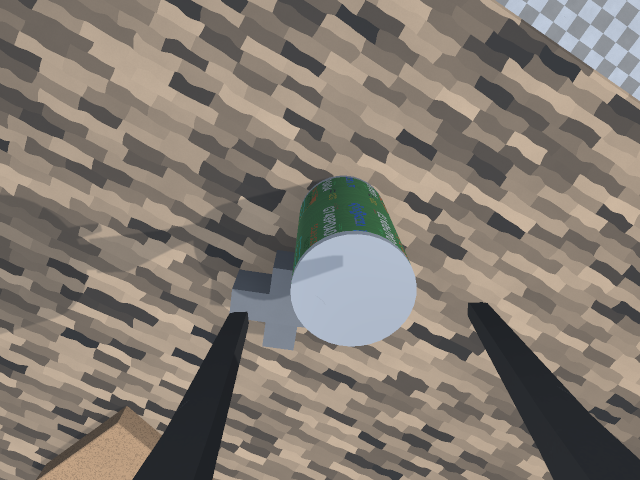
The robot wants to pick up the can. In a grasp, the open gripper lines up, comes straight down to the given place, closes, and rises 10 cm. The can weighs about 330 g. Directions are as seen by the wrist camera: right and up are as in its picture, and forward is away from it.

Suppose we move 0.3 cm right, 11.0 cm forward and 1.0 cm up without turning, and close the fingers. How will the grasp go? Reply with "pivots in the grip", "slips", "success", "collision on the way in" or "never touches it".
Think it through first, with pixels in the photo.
Open fingertips: (281, 270) and (414, 264)
Their height above the table: 8.6 cm
Way in: clear.
The fingers overlap it by 3.6 cm from their tips.
Width at the pads: 6.5 cm
Once gripped, the pads press on it head-on.
Weight: about 330 g
Center of mass: (346, 248), 0.2 cm horizontally from the middle of where it's gripped
The pads can hold that.
Answer: success
